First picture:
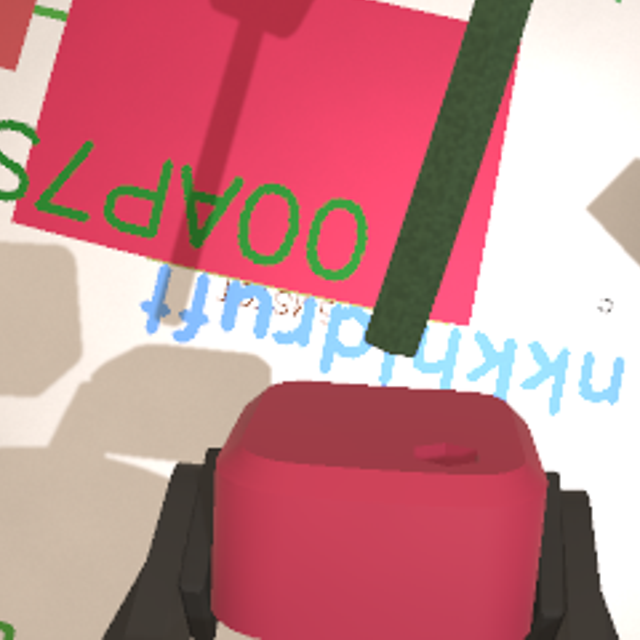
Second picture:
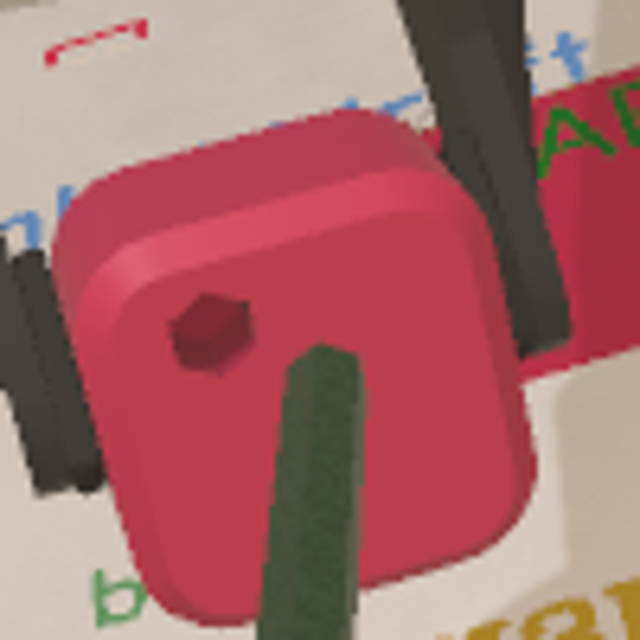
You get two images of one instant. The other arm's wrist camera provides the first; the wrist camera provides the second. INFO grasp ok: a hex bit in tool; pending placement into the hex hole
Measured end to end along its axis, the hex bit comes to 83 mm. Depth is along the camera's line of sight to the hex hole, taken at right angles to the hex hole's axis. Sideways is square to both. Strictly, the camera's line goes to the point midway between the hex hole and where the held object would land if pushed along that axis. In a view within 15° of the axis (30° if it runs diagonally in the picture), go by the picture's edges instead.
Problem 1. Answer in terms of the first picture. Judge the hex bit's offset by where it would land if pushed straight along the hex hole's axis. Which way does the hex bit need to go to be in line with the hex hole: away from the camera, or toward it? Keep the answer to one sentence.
It needs to go toward the camera.
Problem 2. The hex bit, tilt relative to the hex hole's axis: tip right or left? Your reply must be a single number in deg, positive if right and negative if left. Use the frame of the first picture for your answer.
-15
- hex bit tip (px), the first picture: (389, 347)
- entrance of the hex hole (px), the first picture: (446, 454)
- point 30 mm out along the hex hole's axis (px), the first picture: (471, 105)
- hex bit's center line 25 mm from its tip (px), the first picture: (482, 67)
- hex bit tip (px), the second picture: (327, 377)
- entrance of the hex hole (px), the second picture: (213, 334)
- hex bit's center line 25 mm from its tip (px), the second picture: (310, 587)
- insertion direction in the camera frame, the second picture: [-0.17, -0.20, 0.96]
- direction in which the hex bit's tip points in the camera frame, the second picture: [0.07, -0.27, 0.96]
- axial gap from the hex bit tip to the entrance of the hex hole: 0.009 m
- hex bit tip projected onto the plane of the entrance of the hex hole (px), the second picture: (298, 324)
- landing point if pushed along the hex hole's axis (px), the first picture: (382, 447)
